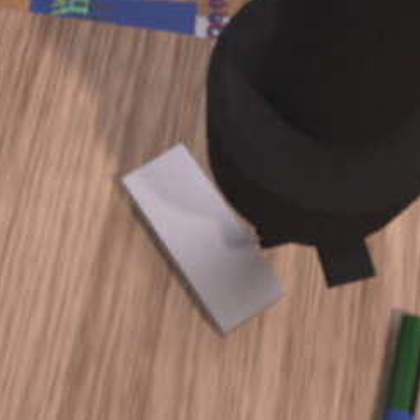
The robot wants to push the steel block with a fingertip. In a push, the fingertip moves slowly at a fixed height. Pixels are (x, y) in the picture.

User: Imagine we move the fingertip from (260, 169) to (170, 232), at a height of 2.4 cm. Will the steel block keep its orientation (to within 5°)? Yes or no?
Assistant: No
